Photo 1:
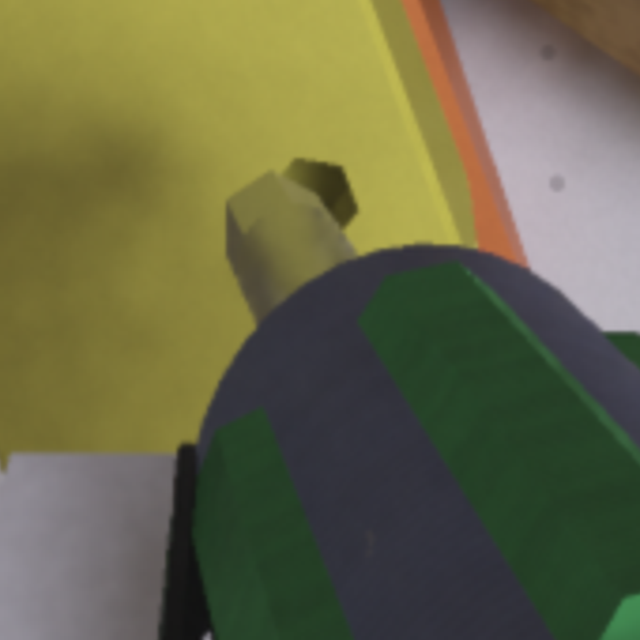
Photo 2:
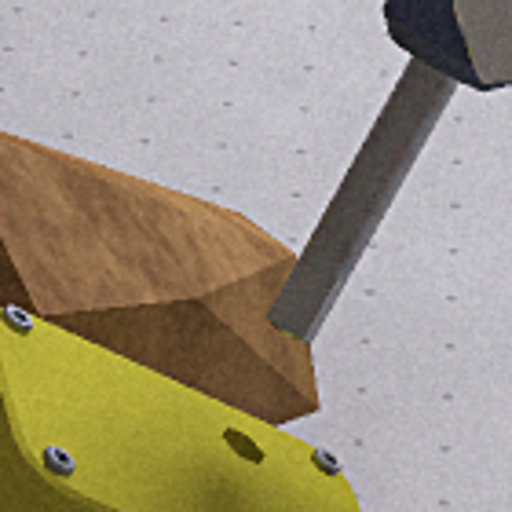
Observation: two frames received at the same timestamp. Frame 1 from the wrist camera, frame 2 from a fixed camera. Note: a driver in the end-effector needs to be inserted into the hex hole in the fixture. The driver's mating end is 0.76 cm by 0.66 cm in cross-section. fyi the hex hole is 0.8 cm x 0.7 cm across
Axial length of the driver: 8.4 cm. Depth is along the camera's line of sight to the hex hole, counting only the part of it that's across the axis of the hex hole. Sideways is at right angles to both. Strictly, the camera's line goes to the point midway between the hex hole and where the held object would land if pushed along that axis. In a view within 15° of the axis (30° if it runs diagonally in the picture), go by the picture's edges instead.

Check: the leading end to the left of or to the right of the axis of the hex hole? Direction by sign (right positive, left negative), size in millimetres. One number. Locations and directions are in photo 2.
-5.3
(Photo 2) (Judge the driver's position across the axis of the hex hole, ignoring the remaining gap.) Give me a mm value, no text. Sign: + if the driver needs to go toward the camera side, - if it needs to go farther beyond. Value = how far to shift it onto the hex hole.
-3.3
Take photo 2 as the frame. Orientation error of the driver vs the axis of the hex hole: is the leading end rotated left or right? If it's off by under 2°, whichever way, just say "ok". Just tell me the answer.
right
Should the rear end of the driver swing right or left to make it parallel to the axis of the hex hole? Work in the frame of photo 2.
right
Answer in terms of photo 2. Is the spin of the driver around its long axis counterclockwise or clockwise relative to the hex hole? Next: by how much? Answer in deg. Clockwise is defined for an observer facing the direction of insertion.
21° clockwise
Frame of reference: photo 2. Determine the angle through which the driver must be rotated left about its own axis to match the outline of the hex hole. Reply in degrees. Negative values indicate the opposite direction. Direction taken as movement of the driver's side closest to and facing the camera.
-21
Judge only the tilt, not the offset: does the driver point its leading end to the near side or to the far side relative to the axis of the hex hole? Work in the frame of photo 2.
near side
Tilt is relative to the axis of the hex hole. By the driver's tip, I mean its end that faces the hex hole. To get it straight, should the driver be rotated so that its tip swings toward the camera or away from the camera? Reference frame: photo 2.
Away from the camera
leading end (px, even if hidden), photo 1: (270, 222)
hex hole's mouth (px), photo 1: (312, 202)
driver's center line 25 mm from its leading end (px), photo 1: (336, 339)
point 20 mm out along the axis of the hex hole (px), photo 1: (299, 309)
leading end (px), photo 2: (288, 331)
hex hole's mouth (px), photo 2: (243, 445)
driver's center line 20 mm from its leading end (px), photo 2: (358, 206)
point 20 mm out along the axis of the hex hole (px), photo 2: (325, 344)
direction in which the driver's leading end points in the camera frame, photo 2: [-0.46, 0.82, 0.34]
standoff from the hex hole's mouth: 19.3 mm
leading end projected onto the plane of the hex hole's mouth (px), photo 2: (209, 430)
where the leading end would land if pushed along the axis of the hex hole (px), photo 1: (286, 132)
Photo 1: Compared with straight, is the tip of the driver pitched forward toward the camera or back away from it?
The tip is pitched back away from the camera.
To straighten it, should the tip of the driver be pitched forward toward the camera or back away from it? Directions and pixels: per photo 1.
The tip should be pitched forward toward the camera.
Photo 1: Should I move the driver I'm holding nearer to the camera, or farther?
I should move it farther.
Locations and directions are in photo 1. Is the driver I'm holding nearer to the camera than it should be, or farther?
It's nearer than it should be.
